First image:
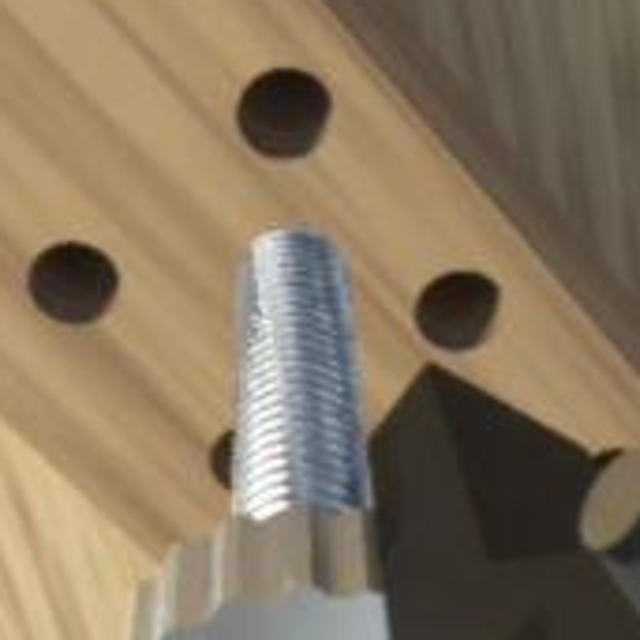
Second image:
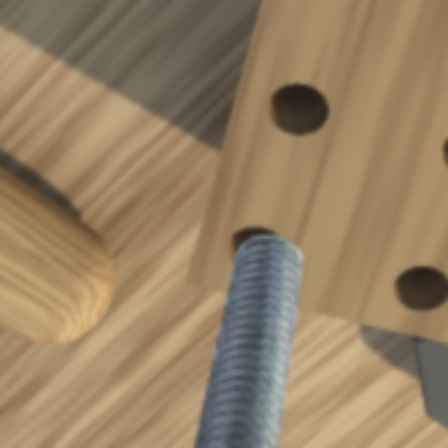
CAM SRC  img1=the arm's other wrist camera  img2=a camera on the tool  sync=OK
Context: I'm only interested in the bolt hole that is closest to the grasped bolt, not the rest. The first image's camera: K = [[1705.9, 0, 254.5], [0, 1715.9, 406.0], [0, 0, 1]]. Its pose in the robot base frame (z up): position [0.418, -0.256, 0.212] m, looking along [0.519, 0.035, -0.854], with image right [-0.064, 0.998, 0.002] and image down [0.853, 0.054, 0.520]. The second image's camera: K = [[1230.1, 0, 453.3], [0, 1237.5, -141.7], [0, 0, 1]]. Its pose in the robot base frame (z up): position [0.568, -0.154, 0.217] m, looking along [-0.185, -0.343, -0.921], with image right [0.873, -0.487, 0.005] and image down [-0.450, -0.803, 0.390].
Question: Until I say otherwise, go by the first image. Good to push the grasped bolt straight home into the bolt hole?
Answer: Yes. It's lined up and straight, so slide it straight in.
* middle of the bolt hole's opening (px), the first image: x=285, y=114
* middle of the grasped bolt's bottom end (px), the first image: x=292, y=272
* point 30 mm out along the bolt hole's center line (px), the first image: x=290, y=236
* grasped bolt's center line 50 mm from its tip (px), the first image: x=305, y=633
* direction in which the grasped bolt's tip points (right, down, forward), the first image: [0.00, -0.53, 0.85]
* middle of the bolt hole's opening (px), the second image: x=298, y=109
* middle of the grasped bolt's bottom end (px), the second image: x=269, y=259
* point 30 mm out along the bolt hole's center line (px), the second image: x=276, y=225
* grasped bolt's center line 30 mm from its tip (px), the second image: x=238, y=430
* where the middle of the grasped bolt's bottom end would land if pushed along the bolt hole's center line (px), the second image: x=298, y=109
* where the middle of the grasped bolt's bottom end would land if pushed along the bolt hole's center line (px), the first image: x=285, y=114
